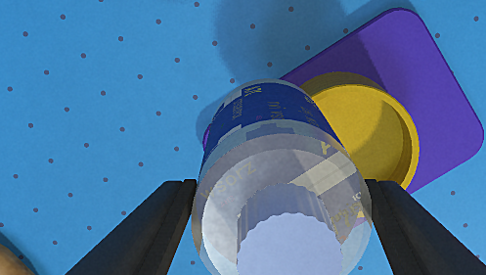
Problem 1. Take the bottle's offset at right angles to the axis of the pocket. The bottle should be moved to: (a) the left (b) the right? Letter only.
b

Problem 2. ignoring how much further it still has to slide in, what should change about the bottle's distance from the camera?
make it farther

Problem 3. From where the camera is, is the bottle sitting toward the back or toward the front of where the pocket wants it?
front

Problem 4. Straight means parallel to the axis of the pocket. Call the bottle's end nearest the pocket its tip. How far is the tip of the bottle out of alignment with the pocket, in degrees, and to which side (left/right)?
2 degrees, left
